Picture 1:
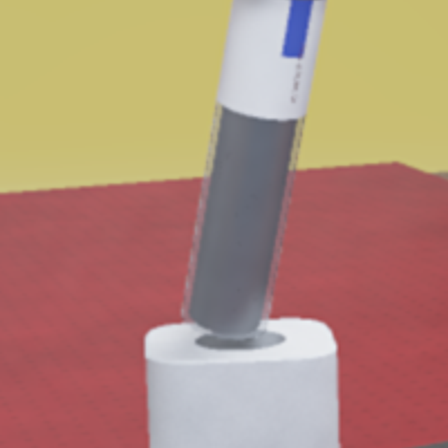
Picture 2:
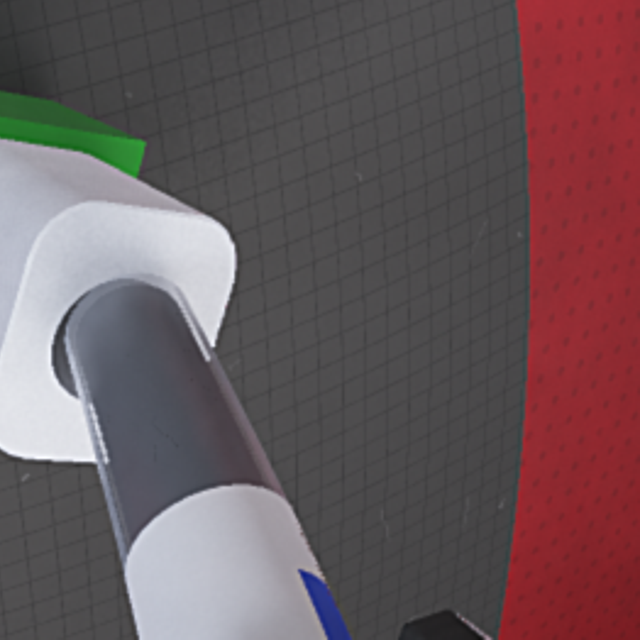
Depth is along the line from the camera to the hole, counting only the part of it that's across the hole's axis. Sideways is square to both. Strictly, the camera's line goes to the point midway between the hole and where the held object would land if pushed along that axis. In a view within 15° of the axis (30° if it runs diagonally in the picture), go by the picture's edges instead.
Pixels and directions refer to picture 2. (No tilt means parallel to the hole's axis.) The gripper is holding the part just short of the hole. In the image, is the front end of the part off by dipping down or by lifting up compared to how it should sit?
up

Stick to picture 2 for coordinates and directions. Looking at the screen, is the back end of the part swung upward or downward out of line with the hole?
downward

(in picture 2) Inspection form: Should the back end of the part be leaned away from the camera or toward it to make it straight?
The back end should be leaned 4° away from the camera.

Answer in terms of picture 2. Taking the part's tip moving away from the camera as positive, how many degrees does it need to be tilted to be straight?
-4°

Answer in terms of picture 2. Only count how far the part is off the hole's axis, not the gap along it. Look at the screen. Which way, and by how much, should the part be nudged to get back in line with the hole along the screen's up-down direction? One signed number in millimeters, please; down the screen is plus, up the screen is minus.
+3.1 mm

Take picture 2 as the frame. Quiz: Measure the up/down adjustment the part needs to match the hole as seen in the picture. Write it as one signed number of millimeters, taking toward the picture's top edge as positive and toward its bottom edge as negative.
-3.1 mm
